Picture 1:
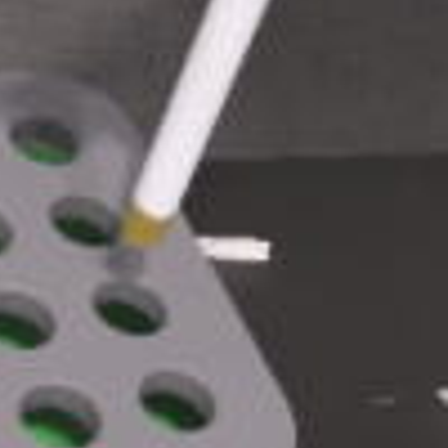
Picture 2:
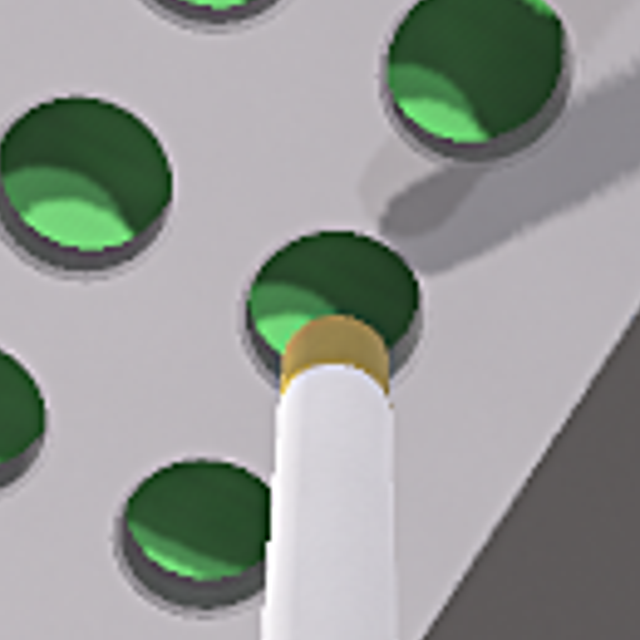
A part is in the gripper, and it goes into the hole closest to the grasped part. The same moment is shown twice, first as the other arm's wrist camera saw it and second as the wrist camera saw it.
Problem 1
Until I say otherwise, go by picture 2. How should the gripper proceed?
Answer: Swing the part's tail end 3° toward the camera, pivoting on its leading end. Shift the part 2.8 mm away from the camera. Then slide it straight in.
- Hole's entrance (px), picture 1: (130, 305)
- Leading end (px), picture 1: (140, 236)
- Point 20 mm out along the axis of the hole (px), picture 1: (160, 225)
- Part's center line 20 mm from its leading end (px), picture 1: (175, 154)
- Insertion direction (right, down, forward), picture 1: [-0.29, 0.57, 0.77]
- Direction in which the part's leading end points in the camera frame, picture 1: [-0.31, 0.53, 0.79]
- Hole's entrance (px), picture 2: (335, 318)
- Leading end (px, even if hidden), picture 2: (335, 358)
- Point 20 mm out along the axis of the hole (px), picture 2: (339, 419)
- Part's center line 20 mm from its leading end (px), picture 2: (333, 489)
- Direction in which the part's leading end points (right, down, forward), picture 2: [0.04, -0.47, 0.88]
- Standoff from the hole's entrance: 15.3 mm
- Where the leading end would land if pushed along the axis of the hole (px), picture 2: (332, 285)
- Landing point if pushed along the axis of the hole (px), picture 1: (118, 296)
